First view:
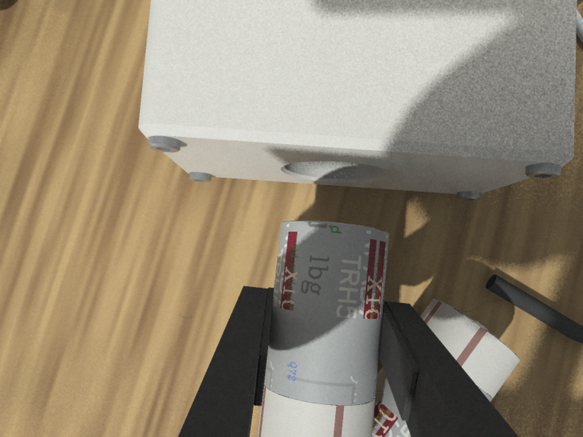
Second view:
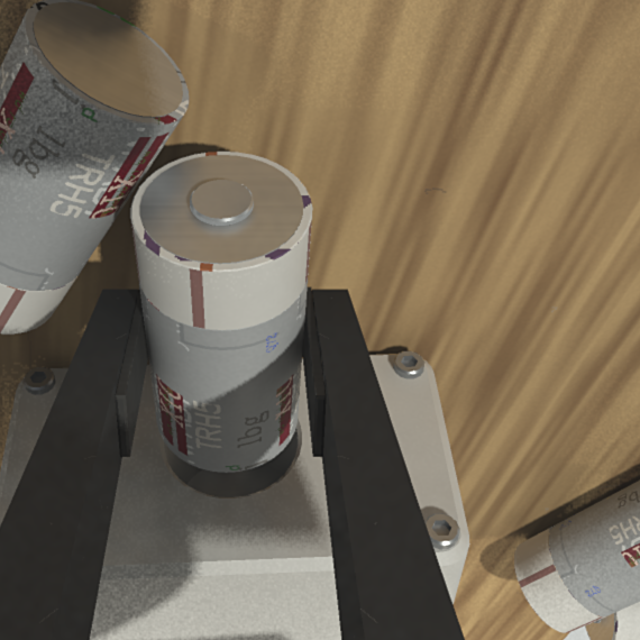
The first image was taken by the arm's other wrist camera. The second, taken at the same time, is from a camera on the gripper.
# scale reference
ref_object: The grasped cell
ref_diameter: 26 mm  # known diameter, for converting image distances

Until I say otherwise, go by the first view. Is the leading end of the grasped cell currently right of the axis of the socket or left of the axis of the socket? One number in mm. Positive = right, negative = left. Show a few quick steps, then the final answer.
Leading end at (334, 227), socket at (336, 173)
Gap along the axis ≈ 14.3 mm
Pushed straight in, it lands at (338, 169)
Its miss has a component of 1.8 px right
Scale that way ≈ 4.02 px/mm
Offset = 1.8 / 4.02 = 0.4 mm
Answer: 0.4
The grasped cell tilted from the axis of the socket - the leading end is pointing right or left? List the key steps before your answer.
Leading end at (334, 227)
30 mm back along its center line: (322, 353)
If it were straight, that would be at (326, 353)
The difference has a component of 4.5 px left
At about 4.26 px/mm, that's 4.5 / 4.26 = 1.1 mm
Its tail end leans asin(1.1 / 30) = 2° that way, so its leading end points right
Answer: right
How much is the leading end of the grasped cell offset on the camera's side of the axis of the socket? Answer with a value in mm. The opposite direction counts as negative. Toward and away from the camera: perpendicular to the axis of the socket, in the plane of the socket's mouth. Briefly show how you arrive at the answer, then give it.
The first view: leading end at (334, 227), socket at (336, 173)
The second view: leading end at (227, 413), socket at (230, 437)
Let g be the gap along the axis, d the offset away from the first view's camera, and s the offset to the right in the first view
s ≈ 0.5 mm
In the first view it looks 13.1 mm out along the axis: 0.98 g + 0.18 d = 13.1
In the second view it looks 4.4 mm out along the axis: 0.59 g + 0.81 d - 0.03 s = 4.4
Solving: g = 14.3 mm, d = -4.9 mm
Answer: 4.9
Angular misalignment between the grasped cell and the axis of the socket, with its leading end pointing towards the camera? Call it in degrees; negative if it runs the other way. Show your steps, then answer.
If it were straight, the grasped cell would be seen about 86° from end-on
It's seen about 84° from end-on
Its tail end leans 86 - 84 = 2° closer to the camera, so its leading end points farther from the camera
Answer: -2
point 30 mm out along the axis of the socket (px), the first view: (328, 291)
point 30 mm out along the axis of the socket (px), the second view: (222, 335)
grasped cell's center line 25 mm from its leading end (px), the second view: (224, 322)
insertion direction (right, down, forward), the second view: [0.04, 0.69, 0.72]
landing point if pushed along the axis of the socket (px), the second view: (231, 457)
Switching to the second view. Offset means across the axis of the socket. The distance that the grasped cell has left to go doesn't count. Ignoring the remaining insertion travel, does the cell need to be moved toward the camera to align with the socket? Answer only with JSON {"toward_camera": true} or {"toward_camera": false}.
{"toward_camera": false}
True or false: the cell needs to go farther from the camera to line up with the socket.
True
